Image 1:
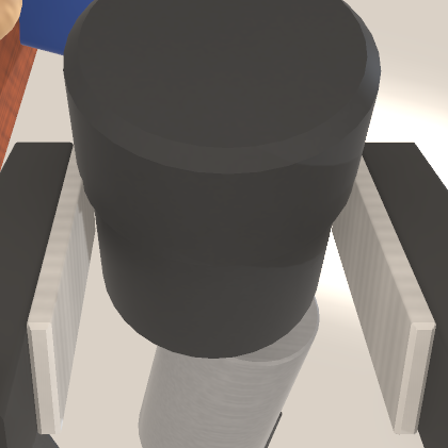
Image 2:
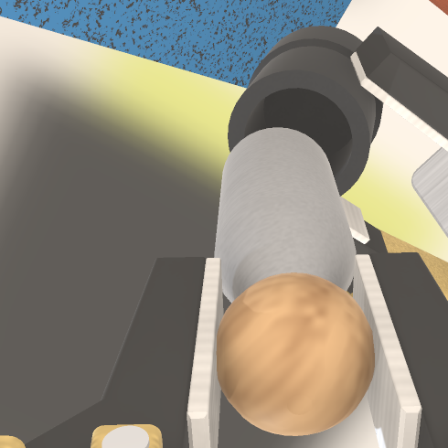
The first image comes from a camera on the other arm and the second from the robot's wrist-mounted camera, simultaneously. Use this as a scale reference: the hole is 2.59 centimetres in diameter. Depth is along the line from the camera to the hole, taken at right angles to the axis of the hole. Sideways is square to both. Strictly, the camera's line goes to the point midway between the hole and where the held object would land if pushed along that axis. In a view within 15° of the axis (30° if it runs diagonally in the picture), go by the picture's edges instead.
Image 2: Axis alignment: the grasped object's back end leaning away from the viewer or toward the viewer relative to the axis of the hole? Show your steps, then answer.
Leading end at (277, 180)
50 mm back along its center line: (287, 288)
If it were straight, that would be at (222, 296)
The difference has a component of 30.2 px toward the viewer
At about 5.03 px/mm, that's 30.2 / 5.03 = 6.0 mm
Its back end leans asin(6.0 / 50) = 7° that way, so its leading end points away from the viewer
=> Toward
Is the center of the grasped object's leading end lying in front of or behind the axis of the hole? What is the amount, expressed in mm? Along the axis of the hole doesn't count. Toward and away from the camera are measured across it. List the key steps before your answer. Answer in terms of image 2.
Image 2: leading end at (277, 180), hole at (297, 142)
Image 1: leading end at (246, 299), hole at (210, 258)
Let g be the gap along the axis, d the offset away from image 2's camera, and s the offset to the right in image 2
s ≈ -0.7 mm
In image 2 it looks 9.7 mm out along the axis: 0.37 g + 0.93 d + 0.01 s = 9.7
In image 1 it looks 6.4 mm out along the axis: 0.55 g + 0.2 d + 0.81 s = 6.4
Solving: g = 10.4 mm, d = 6.3 mm
=> 6.3 mm behind
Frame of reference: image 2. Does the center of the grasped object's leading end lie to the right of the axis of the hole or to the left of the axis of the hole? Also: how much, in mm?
0.7 mm left
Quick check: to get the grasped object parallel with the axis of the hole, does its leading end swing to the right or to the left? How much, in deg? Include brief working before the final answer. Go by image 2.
Leading end at (277, 180)
50 mm back along its center line: (287, 288)
If it were straight, that would be at (222, 296)
The difference has a component of 55.3 px to the right
At about 6.07 px/mm, that's 55.3 / 6.07 = 9.1 mm
Its back end leans asin(9.1 / 50) = 10° that way, so its leading end points to the left
=> 10° right
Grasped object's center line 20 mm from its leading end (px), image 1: (222, 368)
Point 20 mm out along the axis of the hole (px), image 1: (207, 321)
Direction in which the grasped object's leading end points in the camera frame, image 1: [0.17, -0.76, -0.62]
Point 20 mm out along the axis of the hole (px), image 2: (283, 174)
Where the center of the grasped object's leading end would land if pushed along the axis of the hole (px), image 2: (284, 163)
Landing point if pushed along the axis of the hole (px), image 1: (251, 265)
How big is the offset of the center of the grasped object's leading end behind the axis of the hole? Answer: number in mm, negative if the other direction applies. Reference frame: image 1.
-0.6
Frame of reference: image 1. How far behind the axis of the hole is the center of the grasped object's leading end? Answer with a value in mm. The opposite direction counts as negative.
-0.6
